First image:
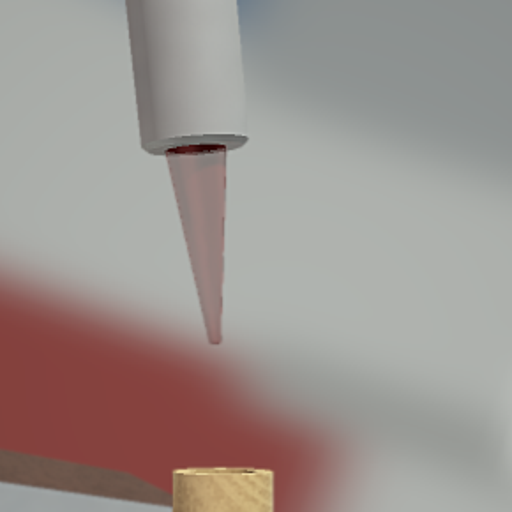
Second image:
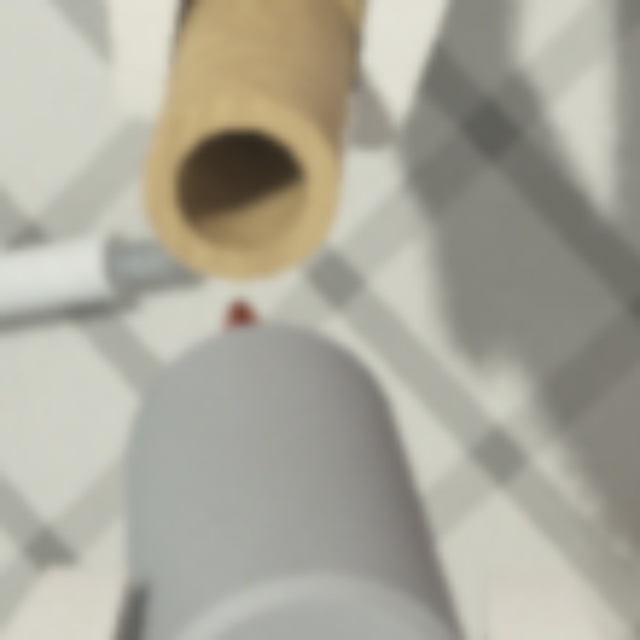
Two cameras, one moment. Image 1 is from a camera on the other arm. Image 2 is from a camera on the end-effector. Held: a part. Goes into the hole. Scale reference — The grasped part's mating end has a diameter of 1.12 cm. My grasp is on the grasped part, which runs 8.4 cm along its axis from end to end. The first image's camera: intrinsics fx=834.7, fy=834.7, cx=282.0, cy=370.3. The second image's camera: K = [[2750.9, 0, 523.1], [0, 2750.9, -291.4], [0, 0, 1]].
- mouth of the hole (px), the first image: (223, 471)
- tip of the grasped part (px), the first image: (215, 343)
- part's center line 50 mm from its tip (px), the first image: (187, 66)
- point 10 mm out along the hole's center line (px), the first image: (223, 417)
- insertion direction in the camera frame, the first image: [-0.01, 1.00, -0.05]
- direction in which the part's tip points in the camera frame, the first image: [0.09, 0.99, 0.14]
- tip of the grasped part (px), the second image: (239, 311)
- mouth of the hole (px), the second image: (241, 189)
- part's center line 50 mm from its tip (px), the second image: (275, 527)
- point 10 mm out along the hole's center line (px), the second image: (232, 235)
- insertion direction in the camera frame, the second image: [-0.02, -0.24, 0.97]
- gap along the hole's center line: 23.7 mm
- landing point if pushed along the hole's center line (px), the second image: (259, 195)
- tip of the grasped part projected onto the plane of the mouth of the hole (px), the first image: (213, 471)

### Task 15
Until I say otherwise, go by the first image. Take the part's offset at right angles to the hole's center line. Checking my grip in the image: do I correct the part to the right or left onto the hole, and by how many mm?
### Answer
Right, 1.8 mm

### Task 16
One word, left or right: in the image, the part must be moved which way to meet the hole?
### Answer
right

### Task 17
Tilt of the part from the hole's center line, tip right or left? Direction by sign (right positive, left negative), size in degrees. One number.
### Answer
+6

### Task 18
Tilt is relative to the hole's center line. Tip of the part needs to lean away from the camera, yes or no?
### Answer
No

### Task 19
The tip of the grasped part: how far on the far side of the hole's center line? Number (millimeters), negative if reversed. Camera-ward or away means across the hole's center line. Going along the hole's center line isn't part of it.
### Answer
+0.4
